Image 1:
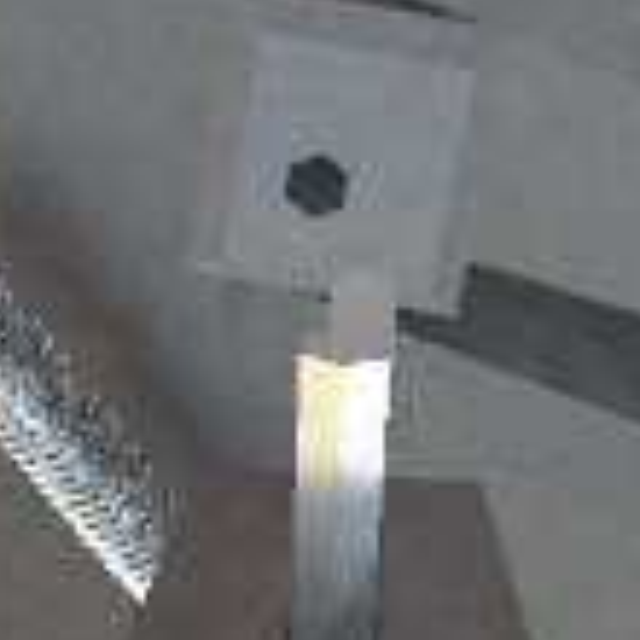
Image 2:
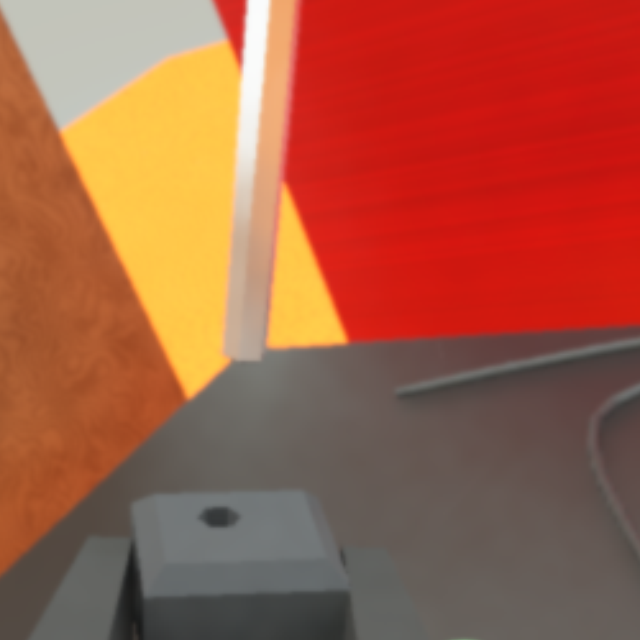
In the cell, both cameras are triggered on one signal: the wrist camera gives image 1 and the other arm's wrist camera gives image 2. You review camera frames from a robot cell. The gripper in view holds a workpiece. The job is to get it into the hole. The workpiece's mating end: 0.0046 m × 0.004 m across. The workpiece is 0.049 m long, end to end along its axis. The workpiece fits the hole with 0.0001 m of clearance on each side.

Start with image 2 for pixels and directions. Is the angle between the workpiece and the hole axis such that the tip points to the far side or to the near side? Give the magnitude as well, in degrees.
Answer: near side, 1.8°
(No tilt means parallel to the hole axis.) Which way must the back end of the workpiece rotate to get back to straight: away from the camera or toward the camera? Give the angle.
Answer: Toward the camera, 1.8°
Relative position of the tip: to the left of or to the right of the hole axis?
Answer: right
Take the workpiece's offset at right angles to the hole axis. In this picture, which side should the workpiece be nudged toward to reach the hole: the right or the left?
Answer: It should be nudged toward the left.
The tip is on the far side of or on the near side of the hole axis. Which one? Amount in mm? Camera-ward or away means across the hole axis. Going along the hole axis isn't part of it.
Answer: near side, 3.2 mm
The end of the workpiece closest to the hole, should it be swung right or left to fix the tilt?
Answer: It should be swung right.
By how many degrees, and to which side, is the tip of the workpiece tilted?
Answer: 2.1° to the left
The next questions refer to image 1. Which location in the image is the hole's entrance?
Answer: (316, 186)
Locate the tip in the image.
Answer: (364, 298)
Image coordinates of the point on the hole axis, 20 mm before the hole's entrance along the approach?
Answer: (306, 307)
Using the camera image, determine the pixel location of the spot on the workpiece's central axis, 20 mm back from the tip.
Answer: (351, 430)
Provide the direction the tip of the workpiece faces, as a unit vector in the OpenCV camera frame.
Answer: [0.01, -0.46, 0.89]
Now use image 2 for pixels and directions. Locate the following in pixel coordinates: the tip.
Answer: (244, 356)
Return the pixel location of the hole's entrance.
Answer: (219, 517)
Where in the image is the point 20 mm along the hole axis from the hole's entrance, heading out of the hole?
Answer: (226, 343)
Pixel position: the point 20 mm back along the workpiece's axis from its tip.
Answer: (262, 144)
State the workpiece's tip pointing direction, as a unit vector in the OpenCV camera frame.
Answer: [-0.08, 0.85, 0.52]
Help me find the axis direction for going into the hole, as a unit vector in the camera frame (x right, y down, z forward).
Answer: [-0.04, 0.83, 0.55]
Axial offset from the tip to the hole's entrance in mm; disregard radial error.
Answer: 20.1 mm
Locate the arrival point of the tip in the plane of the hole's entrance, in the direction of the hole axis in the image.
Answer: (235, 532)
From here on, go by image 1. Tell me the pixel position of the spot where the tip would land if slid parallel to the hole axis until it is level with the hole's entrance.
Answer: (369, 177)
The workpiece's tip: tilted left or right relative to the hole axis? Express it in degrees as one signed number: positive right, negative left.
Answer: 1.2
